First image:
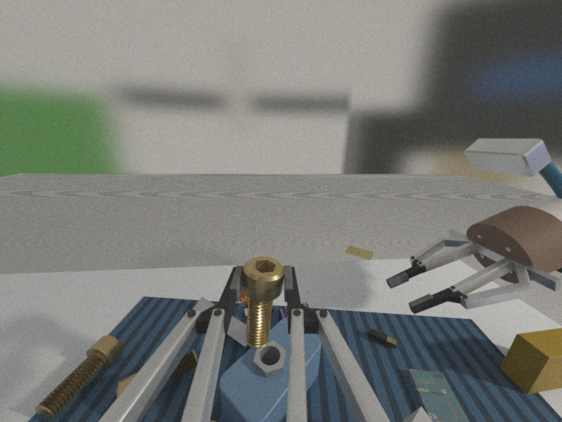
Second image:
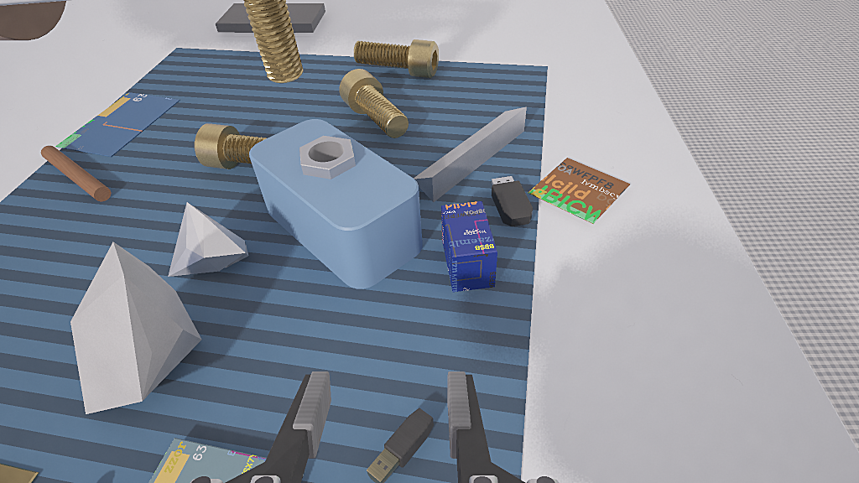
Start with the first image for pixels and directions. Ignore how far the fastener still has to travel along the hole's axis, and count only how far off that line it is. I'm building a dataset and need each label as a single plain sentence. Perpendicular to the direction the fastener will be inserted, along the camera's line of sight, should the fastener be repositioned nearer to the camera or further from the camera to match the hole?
It should be repositioned further from the camera.

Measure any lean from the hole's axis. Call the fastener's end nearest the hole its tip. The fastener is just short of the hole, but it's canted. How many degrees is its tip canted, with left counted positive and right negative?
+5°

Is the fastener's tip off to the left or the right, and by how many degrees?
The left, 5°

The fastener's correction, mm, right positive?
12 mm

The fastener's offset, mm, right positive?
-12 mm

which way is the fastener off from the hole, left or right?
left
